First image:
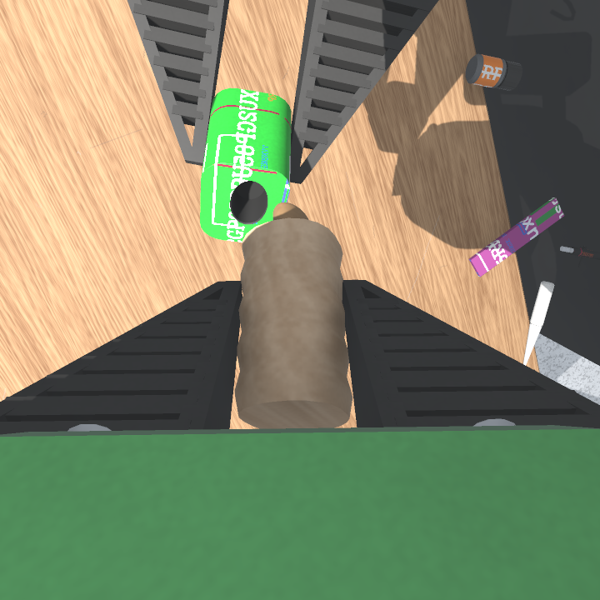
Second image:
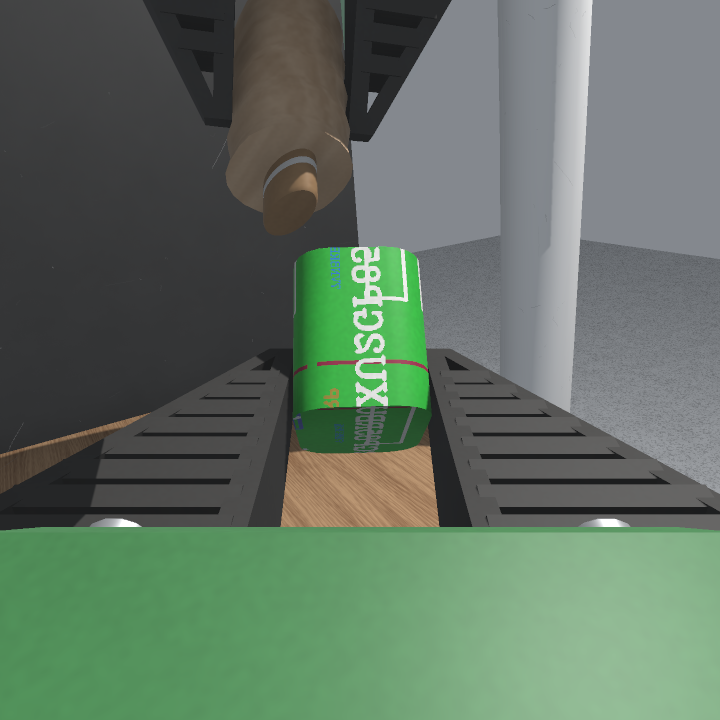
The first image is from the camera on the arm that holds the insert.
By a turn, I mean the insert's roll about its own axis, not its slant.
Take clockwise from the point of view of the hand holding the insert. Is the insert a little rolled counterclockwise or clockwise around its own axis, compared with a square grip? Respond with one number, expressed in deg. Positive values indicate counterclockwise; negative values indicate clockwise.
22
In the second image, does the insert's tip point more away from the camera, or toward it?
Toward
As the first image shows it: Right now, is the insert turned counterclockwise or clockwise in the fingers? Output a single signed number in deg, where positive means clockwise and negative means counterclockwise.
-22
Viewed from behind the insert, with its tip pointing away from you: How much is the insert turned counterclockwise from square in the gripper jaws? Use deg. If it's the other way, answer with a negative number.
22
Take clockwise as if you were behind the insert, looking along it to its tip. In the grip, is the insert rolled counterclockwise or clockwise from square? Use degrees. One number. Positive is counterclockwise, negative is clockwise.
22
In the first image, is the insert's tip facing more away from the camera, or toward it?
Away
